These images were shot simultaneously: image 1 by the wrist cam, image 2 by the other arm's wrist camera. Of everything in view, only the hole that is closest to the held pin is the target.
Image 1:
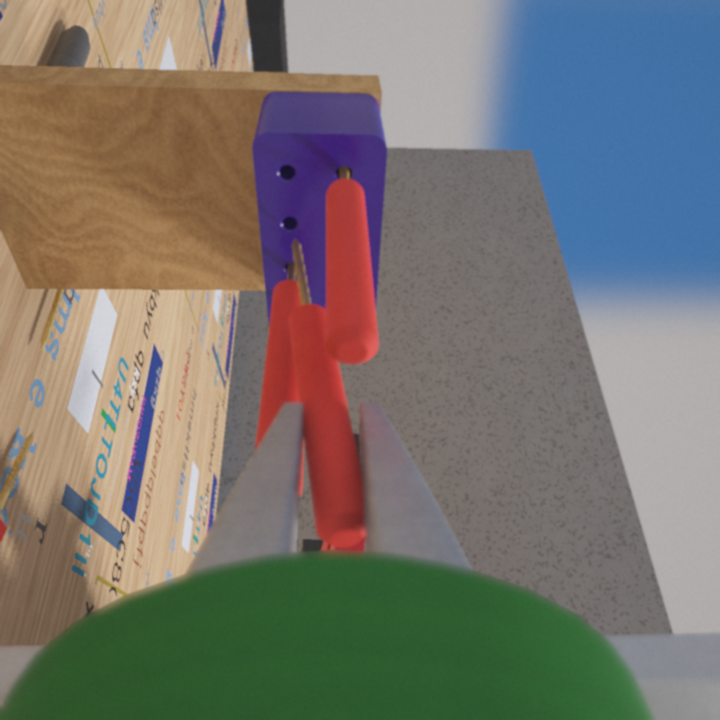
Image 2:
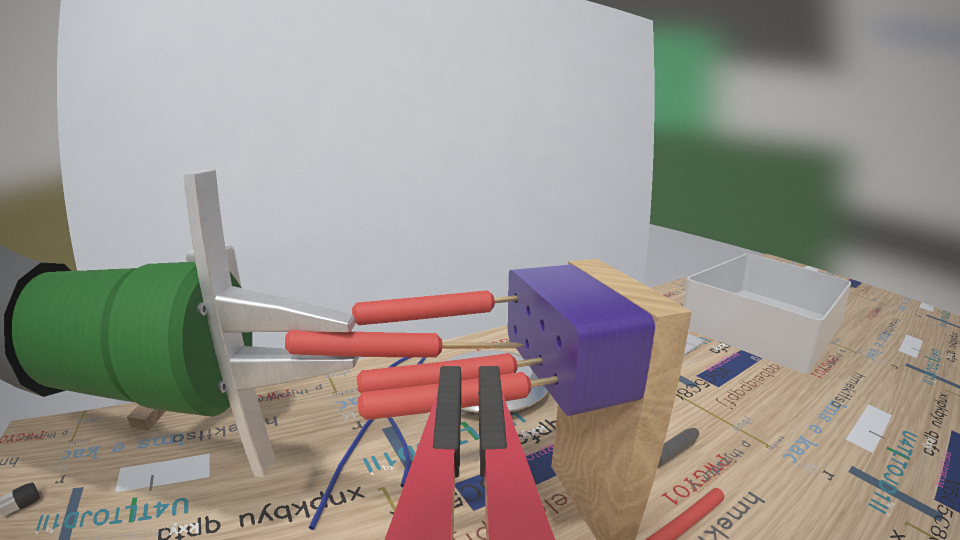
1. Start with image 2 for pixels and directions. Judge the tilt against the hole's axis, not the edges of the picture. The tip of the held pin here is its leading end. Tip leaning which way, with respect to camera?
Away from the camera.
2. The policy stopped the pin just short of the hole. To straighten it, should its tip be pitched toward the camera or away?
Its tip should be pitched toward the camera.
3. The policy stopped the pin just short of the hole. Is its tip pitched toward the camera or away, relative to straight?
Its tip is pitched away from the camera.
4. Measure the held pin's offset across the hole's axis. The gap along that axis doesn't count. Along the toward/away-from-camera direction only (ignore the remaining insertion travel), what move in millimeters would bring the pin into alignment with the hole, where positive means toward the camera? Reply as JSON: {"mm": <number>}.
{"mm": -3}
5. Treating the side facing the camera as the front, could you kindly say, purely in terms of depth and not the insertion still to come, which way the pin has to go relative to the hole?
Toward the back
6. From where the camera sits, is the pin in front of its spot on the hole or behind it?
in front
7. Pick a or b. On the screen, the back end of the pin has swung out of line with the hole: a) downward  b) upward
b
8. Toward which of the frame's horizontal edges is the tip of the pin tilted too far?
Toward the bottom edge
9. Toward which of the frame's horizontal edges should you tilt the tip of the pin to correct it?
Toward the top edge
